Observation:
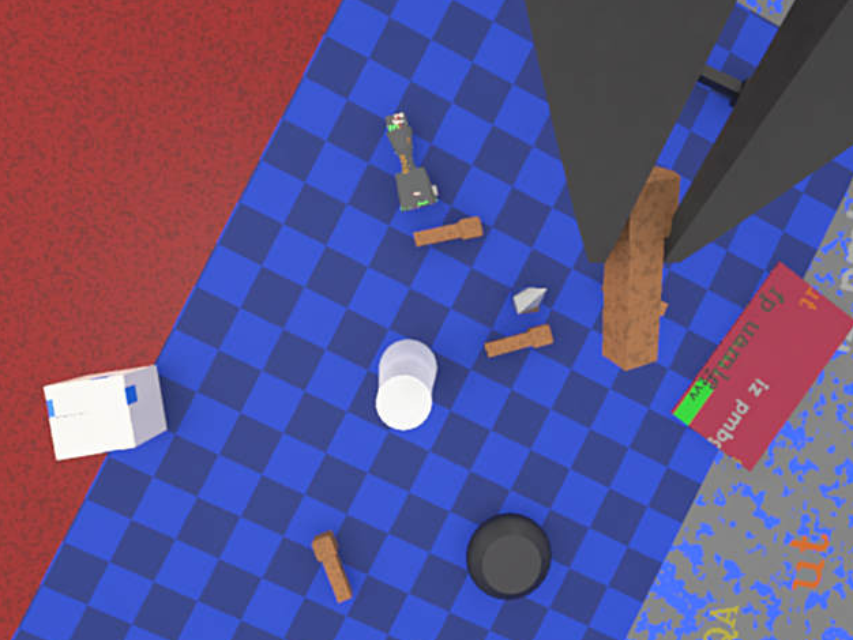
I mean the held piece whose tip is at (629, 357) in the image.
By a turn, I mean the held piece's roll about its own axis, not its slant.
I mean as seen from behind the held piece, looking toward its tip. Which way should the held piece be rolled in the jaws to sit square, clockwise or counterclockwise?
Clockwise

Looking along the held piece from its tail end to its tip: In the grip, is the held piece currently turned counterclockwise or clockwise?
Counterclockwise
